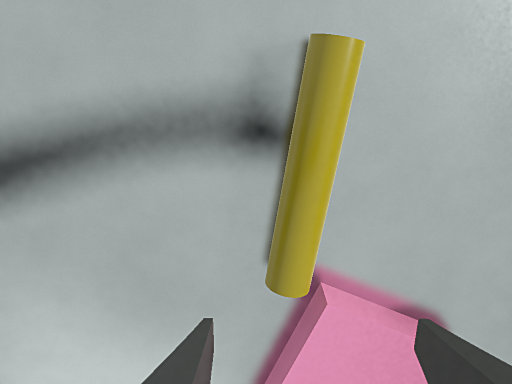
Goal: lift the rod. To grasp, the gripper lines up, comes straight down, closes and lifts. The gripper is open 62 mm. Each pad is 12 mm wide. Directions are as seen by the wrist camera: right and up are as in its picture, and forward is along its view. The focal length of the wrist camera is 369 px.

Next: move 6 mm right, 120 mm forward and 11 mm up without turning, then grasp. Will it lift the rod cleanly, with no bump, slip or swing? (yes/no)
no

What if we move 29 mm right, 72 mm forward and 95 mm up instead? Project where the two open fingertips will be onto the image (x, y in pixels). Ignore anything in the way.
(288, 87) and (411, 88)

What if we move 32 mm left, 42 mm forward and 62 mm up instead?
(149, 147) and (297, 147)
